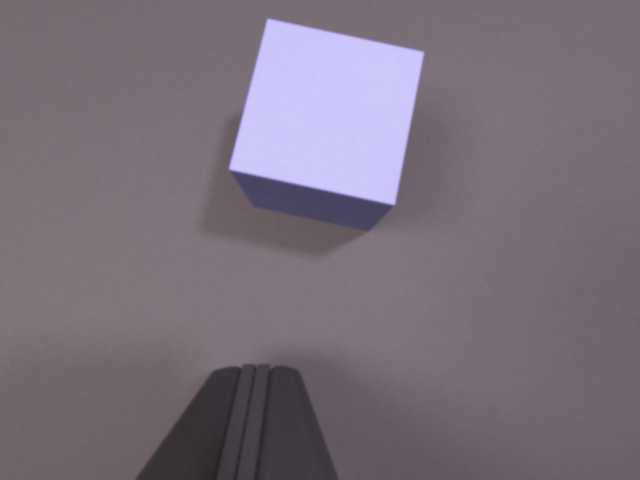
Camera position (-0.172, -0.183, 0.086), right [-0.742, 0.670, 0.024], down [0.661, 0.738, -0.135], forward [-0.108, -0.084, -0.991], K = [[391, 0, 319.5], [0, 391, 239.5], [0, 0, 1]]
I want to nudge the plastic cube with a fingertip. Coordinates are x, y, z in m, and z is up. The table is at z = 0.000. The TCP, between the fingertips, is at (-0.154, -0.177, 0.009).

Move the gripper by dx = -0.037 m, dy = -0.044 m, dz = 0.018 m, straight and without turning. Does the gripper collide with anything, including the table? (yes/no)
yes
